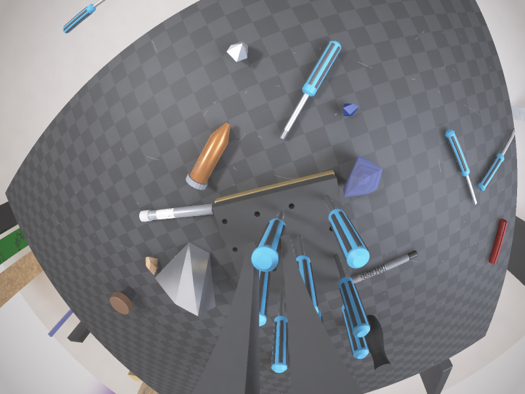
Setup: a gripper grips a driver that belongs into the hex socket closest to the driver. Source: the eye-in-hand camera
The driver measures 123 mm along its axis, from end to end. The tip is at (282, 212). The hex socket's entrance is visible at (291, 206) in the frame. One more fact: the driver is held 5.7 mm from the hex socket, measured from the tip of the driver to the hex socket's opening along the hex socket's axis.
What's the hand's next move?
Swing the driver's tail end 3.7° right and 10.5° to the far side, pivoting on its tip. Shift the driver 10.1 mm right and 3.7 mm to the near side. Then slide it straight in.
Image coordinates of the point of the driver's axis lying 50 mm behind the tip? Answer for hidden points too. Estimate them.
(277, 225)
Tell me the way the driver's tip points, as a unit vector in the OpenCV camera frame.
[0.16, -0.14, 0.98]
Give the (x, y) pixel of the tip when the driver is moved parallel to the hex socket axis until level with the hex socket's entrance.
(282, 210)
